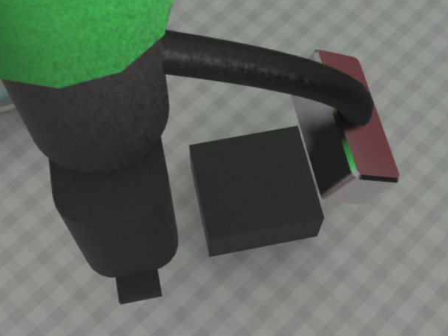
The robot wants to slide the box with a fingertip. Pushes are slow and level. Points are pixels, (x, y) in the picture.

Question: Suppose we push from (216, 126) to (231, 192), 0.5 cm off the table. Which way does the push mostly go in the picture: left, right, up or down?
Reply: down

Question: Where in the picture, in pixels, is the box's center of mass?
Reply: (253, 191)

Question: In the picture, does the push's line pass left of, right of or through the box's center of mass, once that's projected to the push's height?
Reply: Left of it

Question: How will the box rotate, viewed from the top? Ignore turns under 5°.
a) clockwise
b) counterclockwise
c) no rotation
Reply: b
